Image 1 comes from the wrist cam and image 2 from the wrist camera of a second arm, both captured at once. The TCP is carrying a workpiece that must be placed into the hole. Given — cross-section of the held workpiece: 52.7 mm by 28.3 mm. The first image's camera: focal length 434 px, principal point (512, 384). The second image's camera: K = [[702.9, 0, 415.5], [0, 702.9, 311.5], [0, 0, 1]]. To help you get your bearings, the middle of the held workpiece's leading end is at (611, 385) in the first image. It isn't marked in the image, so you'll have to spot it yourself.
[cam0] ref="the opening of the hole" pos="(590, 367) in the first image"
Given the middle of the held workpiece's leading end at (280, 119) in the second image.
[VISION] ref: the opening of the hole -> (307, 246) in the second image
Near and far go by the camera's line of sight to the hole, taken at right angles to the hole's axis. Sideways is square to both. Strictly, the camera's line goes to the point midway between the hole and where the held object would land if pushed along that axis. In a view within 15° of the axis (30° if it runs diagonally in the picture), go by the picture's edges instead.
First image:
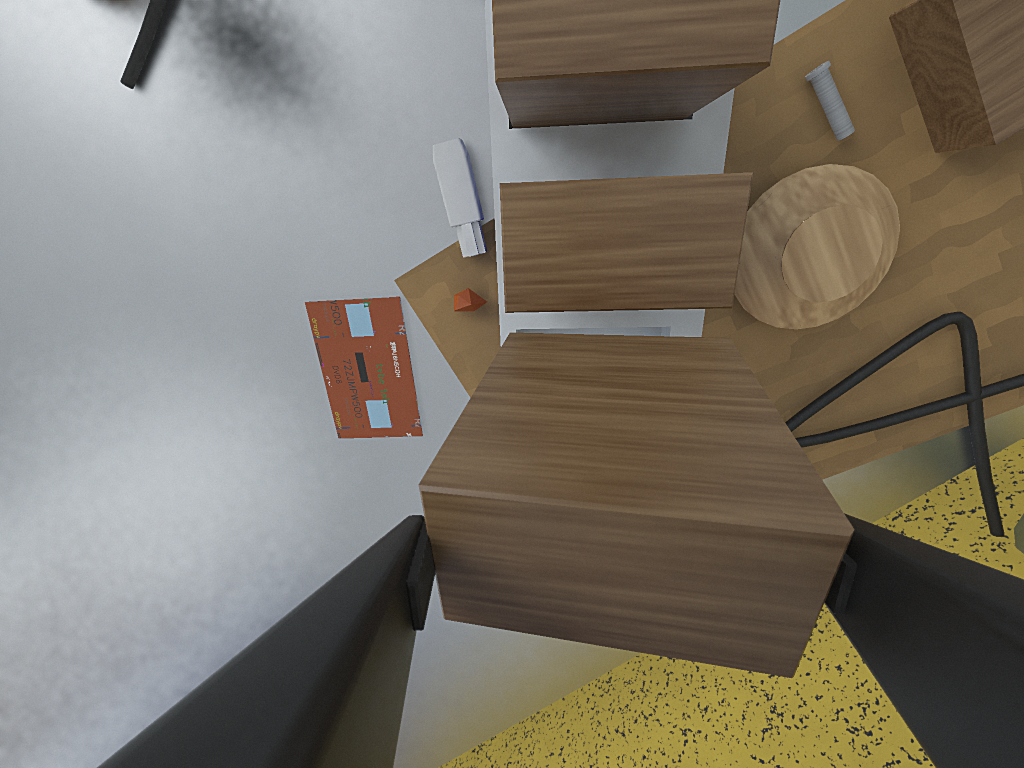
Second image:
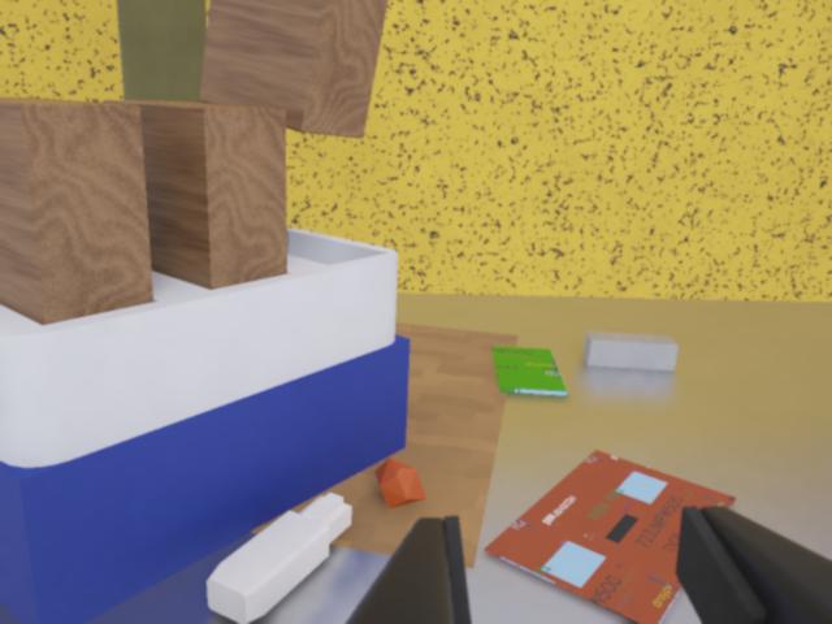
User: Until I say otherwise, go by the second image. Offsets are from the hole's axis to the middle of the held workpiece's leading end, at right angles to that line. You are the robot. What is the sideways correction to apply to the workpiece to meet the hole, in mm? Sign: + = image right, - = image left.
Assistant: +9.2 mm

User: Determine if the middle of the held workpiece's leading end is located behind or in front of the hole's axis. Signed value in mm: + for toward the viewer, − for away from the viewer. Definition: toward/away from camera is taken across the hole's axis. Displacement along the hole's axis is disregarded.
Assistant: 7.5

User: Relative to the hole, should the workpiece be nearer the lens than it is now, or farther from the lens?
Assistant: Farther

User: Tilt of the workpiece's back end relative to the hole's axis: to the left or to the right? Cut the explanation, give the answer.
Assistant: Right

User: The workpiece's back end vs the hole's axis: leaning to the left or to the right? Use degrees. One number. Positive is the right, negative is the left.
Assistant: 9

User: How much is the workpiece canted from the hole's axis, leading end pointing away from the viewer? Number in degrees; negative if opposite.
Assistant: 3

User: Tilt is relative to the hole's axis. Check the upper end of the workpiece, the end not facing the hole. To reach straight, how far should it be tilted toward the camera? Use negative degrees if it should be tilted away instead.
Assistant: -3°
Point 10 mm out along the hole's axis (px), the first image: (593, 377)
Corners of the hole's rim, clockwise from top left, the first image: (515, 329), (670, 326), (662, 404), (518, 405)
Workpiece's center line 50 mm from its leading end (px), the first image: (609, 525)
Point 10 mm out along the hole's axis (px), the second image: (307, 219)
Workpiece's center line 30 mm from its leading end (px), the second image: (293, 27)
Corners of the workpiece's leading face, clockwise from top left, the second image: (201, 101), (263, 109), (361, 138), (301, 132)
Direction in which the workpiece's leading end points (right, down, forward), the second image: [-0.20, 0.93, 0.31]
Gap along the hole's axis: 45.6 mm
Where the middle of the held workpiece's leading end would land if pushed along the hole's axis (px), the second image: (281, 250)
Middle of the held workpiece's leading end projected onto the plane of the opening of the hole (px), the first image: (593, 336)

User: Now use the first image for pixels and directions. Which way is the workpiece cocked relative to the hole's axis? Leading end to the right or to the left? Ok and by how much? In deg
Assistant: Right, 9°

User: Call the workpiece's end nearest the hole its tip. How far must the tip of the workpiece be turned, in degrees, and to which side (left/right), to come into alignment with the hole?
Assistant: 9 degrees, left

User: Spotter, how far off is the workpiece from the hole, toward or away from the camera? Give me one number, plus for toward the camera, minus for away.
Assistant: +11.1 mm
